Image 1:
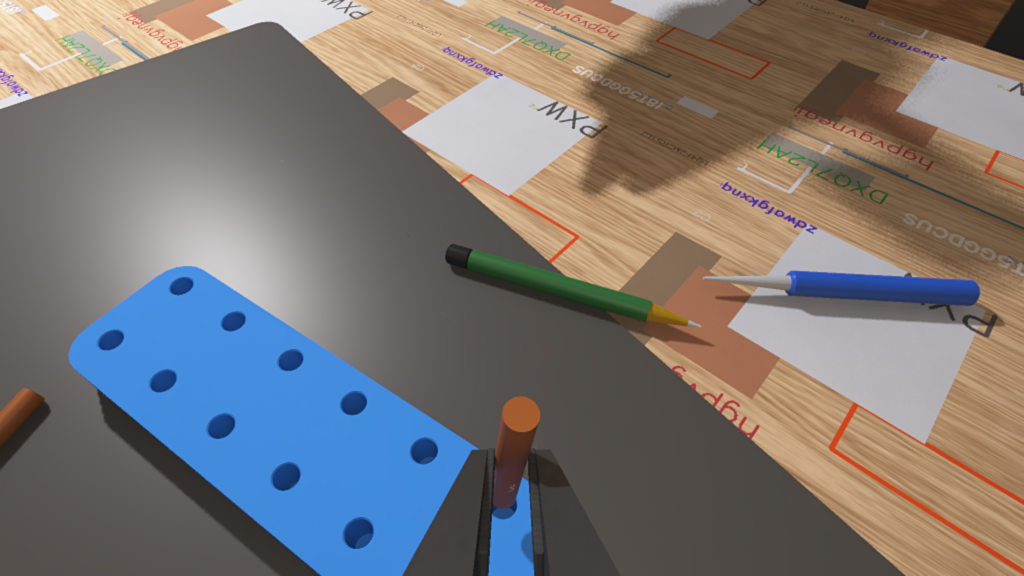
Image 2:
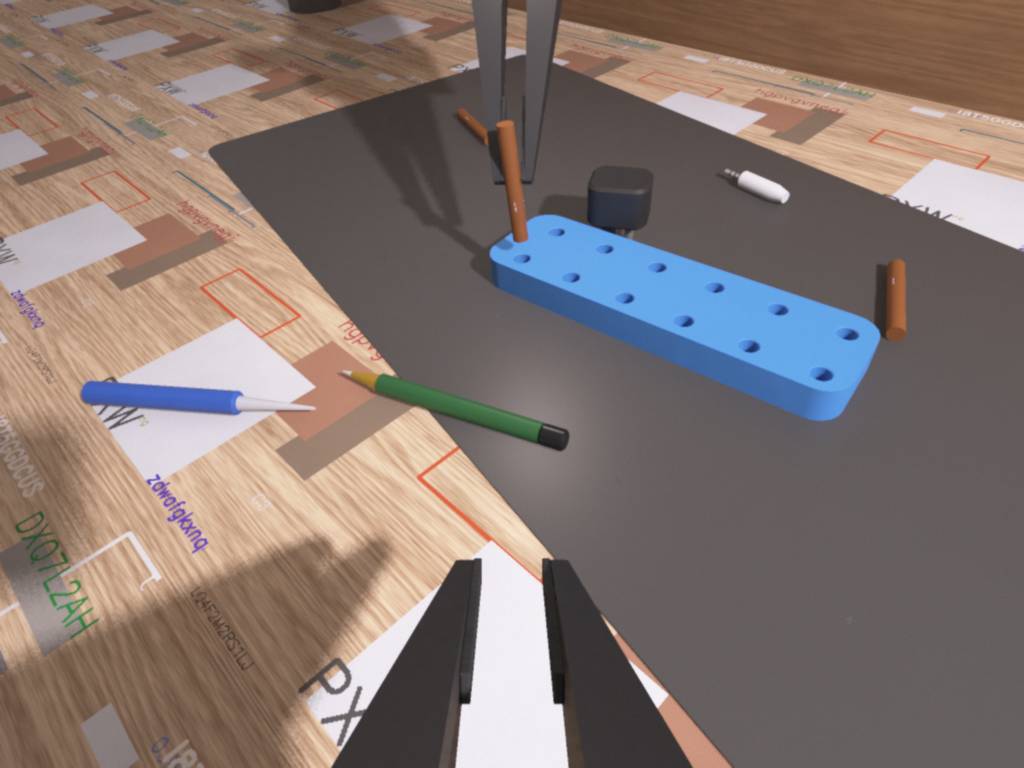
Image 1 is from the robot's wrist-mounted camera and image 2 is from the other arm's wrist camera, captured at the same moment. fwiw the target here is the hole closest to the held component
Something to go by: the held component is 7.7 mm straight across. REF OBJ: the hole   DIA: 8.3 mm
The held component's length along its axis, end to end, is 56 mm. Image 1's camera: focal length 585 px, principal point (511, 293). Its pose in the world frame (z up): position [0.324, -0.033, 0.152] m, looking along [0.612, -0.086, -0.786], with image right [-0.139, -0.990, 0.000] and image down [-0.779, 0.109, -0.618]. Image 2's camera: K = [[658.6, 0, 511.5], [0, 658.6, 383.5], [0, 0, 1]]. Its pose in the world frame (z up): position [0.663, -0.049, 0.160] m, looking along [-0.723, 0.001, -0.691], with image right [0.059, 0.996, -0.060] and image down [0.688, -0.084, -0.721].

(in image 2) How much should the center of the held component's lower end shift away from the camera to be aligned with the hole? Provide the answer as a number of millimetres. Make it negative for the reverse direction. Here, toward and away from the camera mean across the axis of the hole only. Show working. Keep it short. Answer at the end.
Image 2: leading end at (520, 238), hole at (521, 258)
Image 1: leading end at (502, 494), hole at (503, 504)
Let g be the gap along the axis, d the offset away from image 2's camera, and s the offset to the right in image 2
s ≈ 0.0 mm
In image 2 it looks 9.3 mm out along the axis: 0.84 g + 0.54 d = 9.3
In image 1 it looks 2.5 mm out along the axis: 0.31 g - 0.95 d - 0.06 s = 2.5
Solving: g = 10.6 mm, d = 0.8 mm
=> -0.8
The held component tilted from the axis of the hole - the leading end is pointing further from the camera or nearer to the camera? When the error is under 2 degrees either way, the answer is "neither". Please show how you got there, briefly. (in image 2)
Leading end at (520, 238)
50 mm back along its center line: (506, 137)
If it were straight, that would be at (515, 139)
The difference has a component of 3.0 px further from the camera
At about 0.96 px/mm, that's 3.0 / 0.96 = 3.1 mm
Its back end leans asin(3.1 / 50) = 4° that way, so its leading end points nearer to the camera
=> Nearer
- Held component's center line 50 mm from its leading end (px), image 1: (518, 425)
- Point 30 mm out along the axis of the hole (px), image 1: (501, 465)
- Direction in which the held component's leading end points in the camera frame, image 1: [-0.08, 0.57, 0.82]
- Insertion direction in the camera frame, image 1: [0.00, 0.62, 0.79]
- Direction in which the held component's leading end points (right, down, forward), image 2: [0.13, 0.76, 0.64]
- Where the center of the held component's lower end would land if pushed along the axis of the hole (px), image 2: (521, 257)
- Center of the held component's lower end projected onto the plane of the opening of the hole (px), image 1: (503, 507)
